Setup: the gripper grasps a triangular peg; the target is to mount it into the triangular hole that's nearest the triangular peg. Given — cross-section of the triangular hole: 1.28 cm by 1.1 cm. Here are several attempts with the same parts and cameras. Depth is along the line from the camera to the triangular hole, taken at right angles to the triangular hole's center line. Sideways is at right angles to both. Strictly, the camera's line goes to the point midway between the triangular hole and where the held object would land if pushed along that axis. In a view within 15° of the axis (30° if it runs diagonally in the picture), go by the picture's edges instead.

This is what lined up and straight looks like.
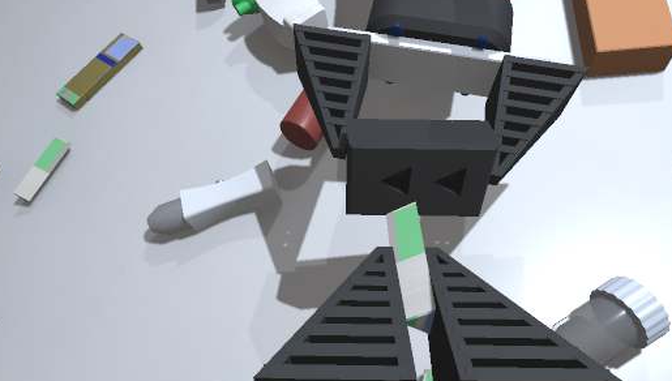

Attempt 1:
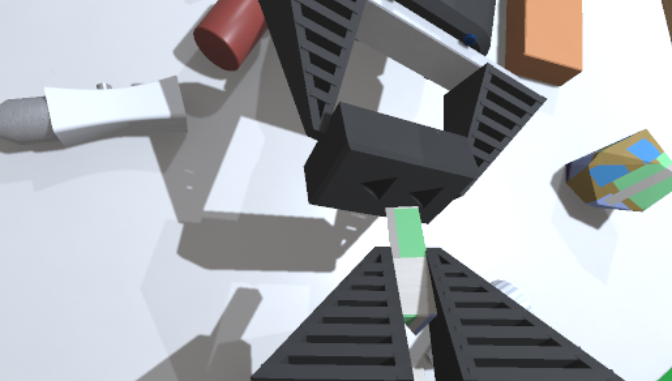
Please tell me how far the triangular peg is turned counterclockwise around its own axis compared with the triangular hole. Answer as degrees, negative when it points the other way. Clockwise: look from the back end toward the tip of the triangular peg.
-2.3

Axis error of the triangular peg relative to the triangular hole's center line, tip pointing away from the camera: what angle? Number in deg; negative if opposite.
18.4

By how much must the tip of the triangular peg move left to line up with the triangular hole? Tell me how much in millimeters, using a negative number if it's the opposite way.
5.1

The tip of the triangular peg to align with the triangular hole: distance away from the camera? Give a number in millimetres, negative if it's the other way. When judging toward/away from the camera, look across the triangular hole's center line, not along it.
-3.3
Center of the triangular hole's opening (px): [378, 187]
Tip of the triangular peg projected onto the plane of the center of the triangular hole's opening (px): [394, 189]
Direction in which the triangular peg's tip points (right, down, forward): [0.01, -0.69, 0.72]
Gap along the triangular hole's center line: 10.2 mm

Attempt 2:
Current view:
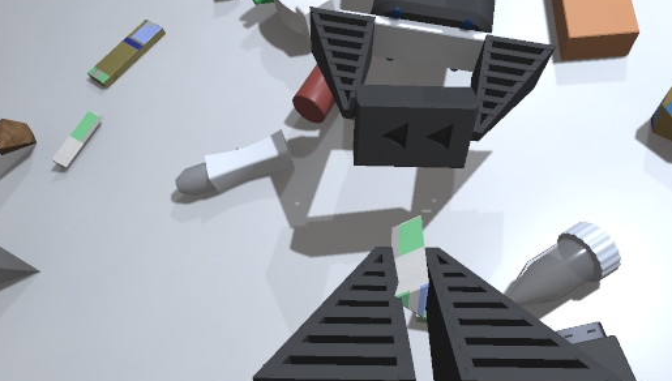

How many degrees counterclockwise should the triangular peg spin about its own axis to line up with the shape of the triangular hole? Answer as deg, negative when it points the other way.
-0.7

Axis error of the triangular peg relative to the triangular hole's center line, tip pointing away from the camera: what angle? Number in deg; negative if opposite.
17.3

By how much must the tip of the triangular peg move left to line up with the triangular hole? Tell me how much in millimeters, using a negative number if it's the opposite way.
-1.5

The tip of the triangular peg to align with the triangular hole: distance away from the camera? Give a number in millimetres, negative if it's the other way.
0.5
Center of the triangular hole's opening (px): [398, 136]
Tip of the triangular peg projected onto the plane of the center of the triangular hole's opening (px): [394, 135]
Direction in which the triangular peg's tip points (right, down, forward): [0.12, -0.46, 0.88]
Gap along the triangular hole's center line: 62.8 mm

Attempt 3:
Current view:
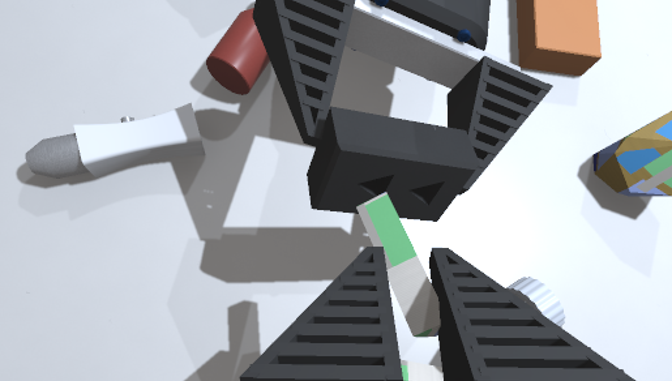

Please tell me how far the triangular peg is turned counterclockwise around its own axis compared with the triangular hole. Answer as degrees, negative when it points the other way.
9.4

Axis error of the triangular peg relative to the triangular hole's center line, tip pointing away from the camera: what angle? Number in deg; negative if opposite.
-6.1

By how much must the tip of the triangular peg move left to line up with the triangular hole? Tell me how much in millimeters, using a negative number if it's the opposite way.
-2.5

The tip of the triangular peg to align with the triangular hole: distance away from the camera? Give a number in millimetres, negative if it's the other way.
4.8
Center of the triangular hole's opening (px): [377, 186]
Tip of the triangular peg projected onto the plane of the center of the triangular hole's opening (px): [367, 178]
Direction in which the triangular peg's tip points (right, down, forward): [-0.32, -0.83, 0.46]
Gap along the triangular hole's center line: 10.5 mm

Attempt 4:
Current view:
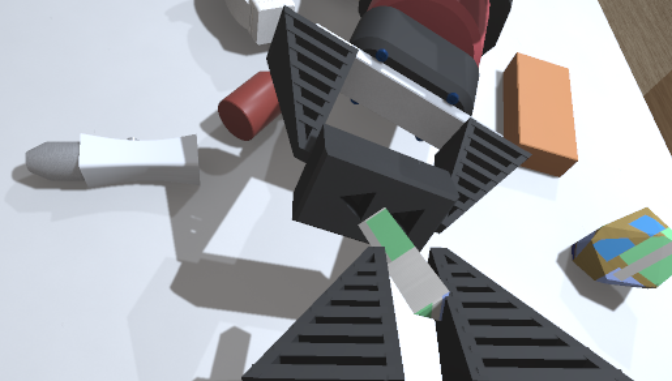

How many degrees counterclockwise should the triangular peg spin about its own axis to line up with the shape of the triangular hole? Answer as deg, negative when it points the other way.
-23.2

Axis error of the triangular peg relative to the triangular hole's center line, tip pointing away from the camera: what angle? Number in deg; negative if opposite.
3.7

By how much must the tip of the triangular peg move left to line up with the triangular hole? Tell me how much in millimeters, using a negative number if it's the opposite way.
4.3

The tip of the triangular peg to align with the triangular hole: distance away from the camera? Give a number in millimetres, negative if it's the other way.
-1.5
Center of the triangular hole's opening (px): [358, 203]
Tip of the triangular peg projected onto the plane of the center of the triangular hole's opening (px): [371, 204]
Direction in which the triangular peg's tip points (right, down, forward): [-0.27, -0.56, 0.78]
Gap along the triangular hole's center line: 9.6 mm

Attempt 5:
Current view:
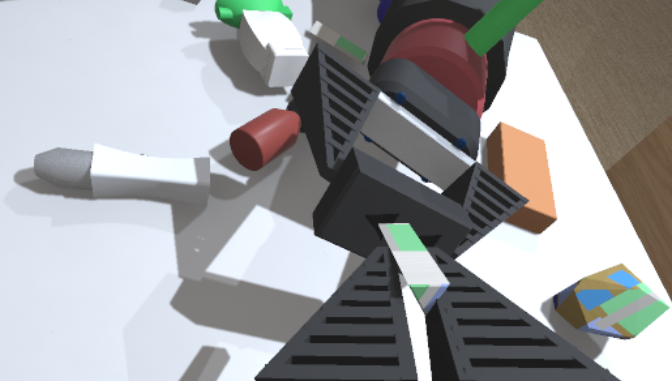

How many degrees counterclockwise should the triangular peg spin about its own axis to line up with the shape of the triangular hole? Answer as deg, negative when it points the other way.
1.9

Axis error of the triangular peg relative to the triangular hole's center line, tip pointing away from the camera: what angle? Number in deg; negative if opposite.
9.5

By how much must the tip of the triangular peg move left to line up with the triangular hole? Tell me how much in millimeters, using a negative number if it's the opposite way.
2.5

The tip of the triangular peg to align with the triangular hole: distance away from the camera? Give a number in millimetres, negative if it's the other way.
1.9
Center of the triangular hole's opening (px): [381, 223]
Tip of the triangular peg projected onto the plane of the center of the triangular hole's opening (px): [387, 216]
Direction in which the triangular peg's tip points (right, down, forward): [-0.08, -0.41, 0.91]
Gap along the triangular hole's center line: 10.4 mm
